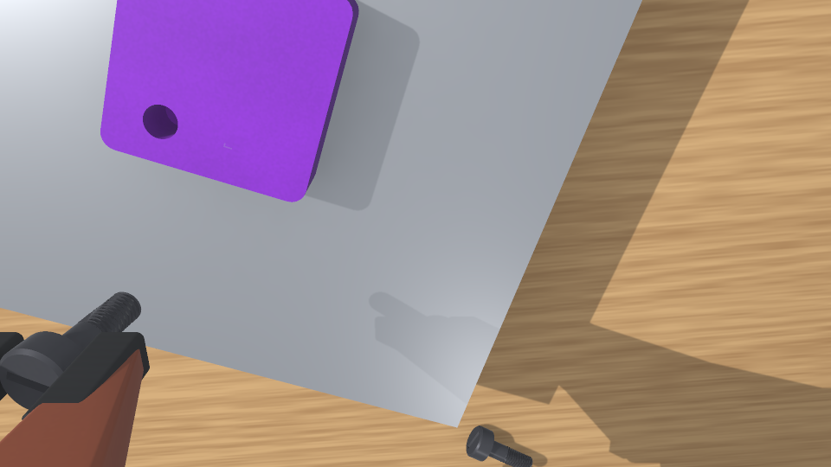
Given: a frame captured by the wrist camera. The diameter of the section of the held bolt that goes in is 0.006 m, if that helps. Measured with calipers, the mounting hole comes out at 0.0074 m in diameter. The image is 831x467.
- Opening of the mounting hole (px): (160, 122)
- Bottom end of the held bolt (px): (126, 305)
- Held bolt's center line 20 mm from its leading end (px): (49, 369)
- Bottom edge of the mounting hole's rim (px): (163, 139)
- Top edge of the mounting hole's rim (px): (157, 104)
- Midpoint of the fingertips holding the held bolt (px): (65, 350)
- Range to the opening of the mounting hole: 14.2 cm
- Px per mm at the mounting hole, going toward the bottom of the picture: 4.7

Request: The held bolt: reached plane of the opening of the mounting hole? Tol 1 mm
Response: No
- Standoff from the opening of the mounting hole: 31.5 mm

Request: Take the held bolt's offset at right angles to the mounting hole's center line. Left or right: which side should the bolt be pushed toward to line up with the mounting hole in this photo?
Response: left

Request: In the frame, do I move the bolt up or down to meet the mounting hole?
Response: up
